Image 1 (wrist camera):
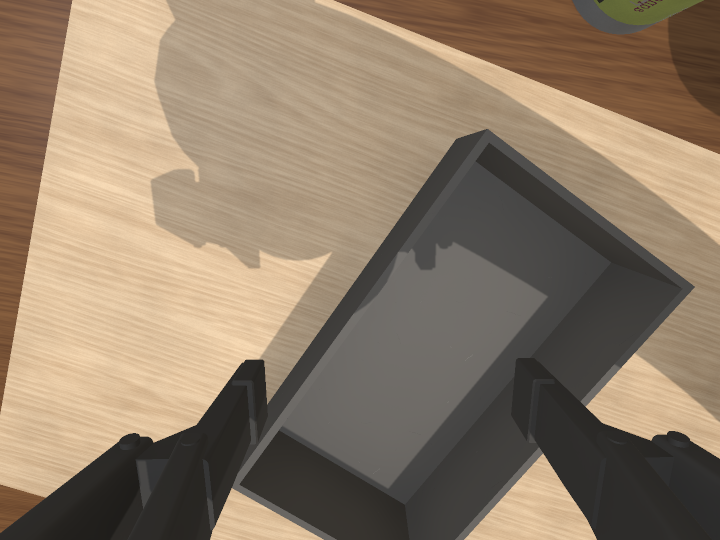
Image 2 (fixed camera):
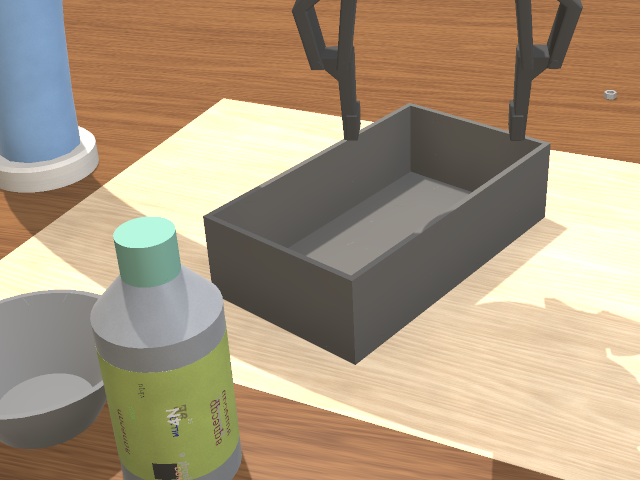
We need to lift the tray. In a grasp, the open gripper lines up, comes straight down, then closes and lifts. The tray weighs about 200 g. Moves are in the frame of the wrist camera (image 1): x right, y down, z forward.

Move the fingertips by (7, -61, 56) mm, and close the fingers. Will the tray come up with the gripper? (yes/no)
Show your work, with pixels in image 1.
Open fingertips: (306, 235) and (486, 233)
Their height above the table: 37 mm
Way in: clear.
The fingers overlap it by 22 mm from their tips.
Width at the pads: 19 mm
Once gripped, the pads press on it head-on.
Weight: about 200 g
Center of mass: (433, 358), 77 mm horizontally from the middle of where it's gripped
The pads can hold that.
Answer: yes

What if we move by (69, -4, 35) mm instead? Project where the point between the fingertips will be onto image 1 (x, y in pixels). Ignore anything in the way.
(537, 357)

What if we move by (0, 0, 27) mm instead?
(385, 370)

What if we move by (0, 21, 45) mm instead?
(382, 405)

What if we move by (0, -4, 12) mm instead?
(387, 368)

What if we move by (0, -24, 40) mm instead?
(383, 312)

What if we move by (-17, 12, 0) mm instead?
(343, 419)

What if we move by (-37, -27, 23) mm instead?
(297, 307)

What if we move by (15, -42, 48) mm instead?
(413, 271)
